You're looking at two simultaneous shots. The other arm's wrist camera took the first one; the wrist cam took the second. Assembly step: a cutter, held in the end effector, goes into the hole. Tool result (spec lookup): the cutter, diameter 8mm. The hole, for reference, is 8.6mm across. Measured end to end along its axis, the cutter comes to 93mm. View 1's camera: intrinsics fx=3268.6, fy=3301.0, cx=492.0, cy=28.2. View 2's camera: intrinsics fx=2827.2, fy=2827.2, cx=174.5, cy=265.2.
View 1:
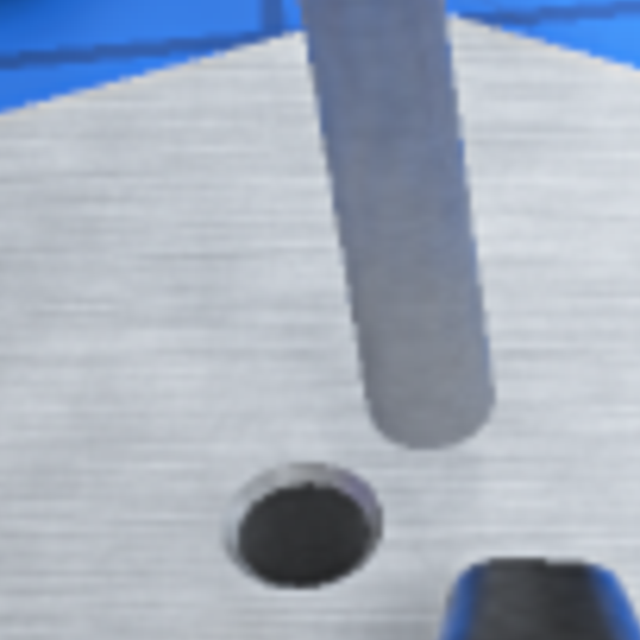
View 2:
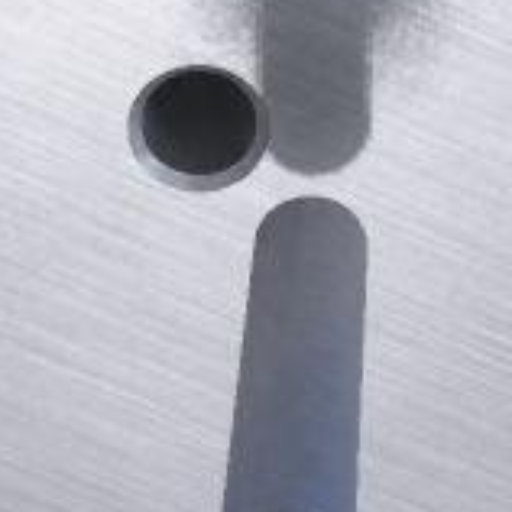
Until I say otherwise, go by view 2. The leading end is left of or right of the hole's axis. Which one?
Right

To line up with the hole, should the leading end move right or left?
Left

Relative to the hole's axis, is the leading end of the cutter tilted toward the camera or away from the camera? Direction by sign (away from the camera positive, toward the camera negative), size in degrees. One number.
1

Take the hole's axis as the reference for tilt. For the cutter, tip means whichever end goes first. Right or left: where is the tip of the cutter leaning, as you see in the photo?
right

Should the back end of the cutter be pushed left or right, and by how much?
Right, 3°

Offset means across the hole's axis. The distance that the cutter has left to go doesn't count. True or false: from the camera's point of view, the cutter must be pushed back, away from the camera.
False

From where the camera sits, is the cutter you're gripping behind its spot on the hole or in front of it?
Behind

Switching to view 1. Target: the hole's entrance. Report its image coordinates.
[302, 525]

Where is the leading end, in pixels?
[432, 408]

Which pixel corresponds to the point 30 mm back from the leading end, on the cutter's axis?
[380, 55]

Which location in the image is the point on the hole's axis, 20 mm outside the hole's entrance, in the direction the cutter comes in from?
[280, 311]

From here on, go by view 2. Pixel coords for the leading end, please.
[311, 241]

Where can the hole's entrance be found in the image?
[198, 129]

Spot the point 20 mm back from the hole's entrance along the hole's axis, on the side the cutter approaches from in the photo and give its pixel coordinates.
[193, 263]

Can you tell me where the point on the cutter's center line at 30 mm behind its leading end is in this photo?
[292, 470]

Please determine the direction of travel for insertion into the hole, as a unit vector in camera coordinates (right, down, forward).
[0.03, -0.49, 0.87]

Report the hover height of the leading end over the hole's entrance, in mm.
10.7 mm

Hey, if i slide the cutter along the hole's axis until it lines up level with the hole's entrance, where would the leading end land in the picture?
[309, 171]

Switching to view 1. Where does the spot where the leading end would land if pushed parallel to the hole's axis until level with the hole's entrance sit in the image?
[439, 519]

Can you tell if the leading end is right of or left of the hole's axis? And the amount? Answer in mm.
Right, 8.8 mm

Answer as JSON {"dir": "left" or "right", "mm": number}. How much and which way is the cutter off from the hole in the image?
{"dir": "right", "mm": 8.8}
